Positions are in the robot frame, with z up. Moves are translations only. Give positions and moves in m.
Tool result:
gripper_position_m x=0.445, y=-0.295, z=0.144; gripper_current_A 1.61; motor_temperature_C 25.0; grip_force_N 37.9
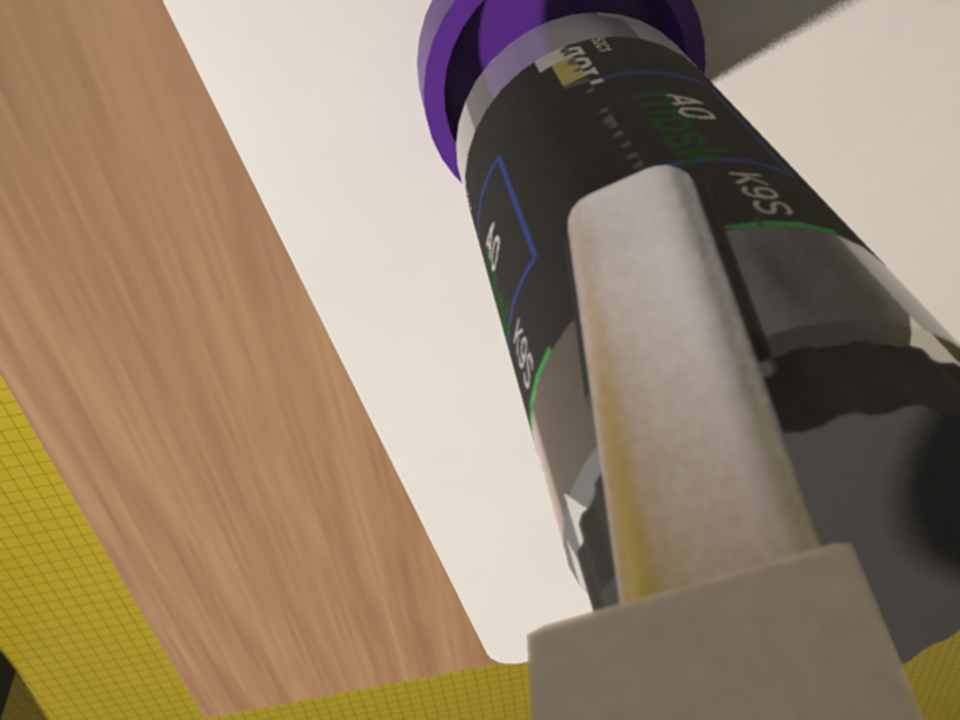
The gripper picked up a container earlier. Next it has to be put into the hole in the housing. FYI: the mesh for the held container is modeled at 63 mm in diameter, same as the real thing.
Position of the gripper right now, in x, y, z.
x=0.445, y=-0.295, z=0.144

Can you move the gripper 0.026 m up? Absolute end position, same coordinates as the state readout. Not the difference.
x=0.445, y=-0.295, z=0.170
